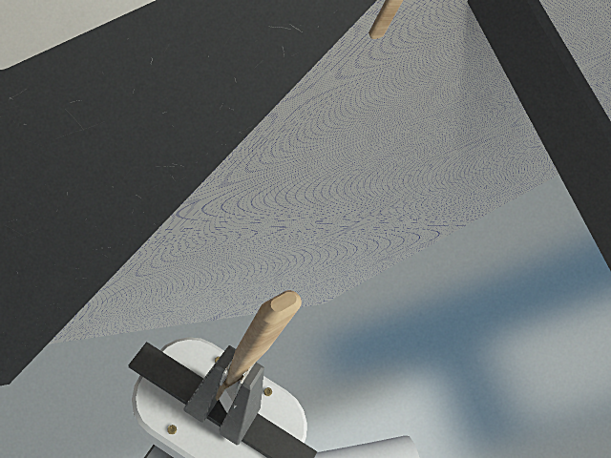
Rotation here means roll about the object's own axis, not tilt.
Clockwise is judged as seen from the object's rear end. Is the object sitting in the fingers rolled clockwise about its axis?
no
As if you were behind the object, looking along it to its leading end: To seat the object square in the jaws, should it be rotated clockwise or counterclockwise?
clockwise
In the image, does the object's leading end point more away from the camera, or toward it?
toward
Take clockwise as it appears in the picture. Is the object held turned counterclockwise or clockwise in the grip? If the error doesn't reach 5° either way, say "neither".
clockwise
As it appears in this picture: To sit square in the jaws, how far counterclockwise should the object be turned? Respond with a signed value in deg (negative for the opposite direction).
25
